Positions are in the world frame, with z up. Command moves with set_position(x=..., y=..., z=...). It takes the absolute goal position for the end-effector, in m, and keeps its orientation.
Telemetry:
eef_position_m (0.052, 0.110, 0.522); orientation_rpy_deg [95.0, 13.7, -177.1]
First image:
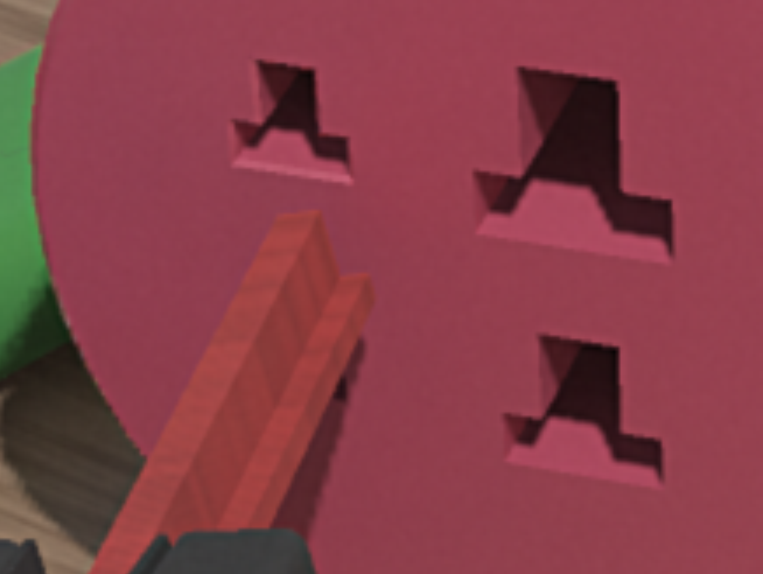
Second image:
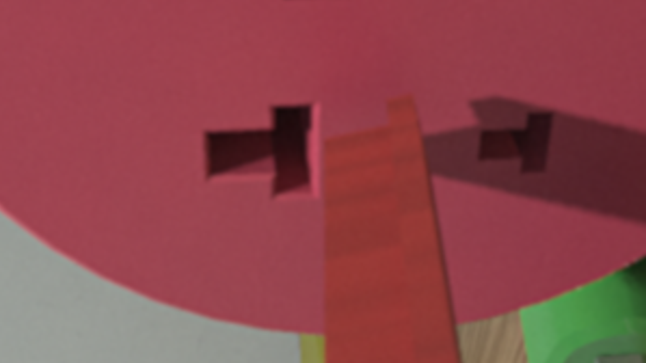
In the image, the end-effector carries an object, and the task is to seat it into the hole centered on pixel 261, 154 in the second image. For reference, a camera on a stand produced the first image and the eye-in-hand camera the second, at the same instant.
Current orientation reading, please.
[95.0, 13.7, -177.1]
